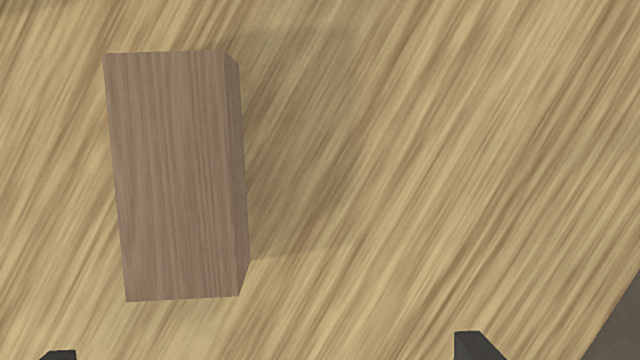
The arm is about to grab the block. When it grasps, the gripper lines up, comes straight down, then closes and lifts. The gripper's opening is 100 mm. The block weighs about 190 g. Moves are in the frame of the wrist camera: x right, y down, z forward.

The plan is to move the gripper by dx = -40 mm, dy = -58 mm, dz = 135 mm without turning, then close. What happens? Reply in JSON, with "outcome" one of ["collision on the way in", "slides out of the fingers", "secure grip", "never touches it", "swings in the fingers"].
{"outcome": "secure grip"}

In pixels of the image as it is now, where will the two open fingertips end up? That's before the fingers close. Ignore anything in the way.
[134, 164] and [314, 158]

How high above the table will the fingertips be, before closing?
5 mm

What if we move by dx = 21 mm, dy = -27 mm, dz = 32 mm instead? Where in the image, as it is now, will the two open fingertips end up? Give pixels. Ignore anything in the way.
[191, 245] and [489, 233]
